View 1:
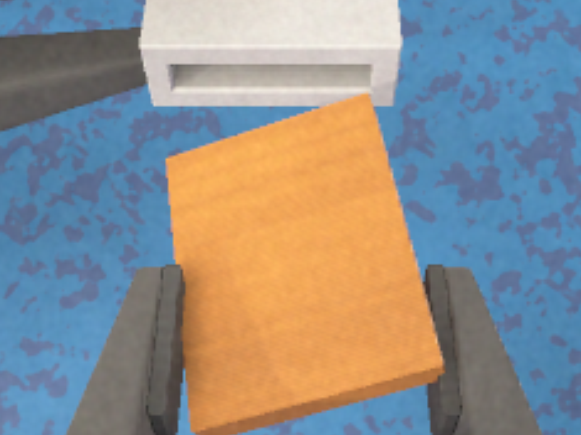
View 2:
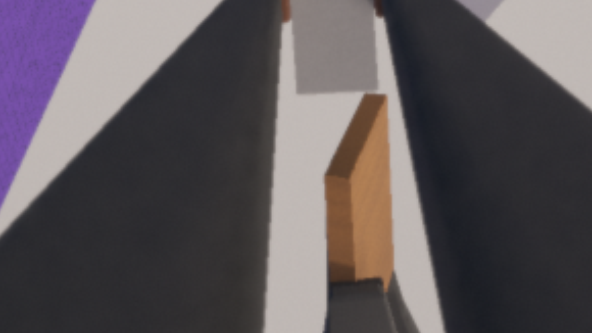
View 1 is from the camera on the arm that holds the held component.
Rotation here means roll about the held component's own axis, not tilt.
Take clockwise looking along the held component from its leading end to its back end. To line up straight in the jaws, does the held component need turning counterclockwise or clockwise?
Counterclockwise
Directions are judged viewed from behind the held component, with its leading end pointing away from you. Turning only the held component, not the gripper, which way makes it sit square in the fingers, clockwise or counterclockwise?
Clockwise
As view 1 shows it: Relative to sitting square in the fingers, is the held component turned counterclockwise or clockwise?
Counterclockwise
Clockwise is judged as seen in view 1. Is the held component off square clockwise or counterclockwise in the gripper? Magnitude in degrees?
17.0 degrees counterclockwise
